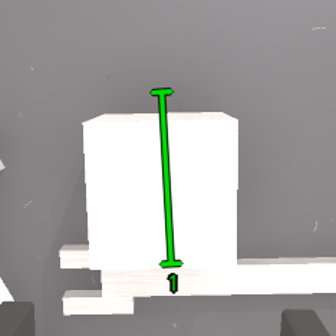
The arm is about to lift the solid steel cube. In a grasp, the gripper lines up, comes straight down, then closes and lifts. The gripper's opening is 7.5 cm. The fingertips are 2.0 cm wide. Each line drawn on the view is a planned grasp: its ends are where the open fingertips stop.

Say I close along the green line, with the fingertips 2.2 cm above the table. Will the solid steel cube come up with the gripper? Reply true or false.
true
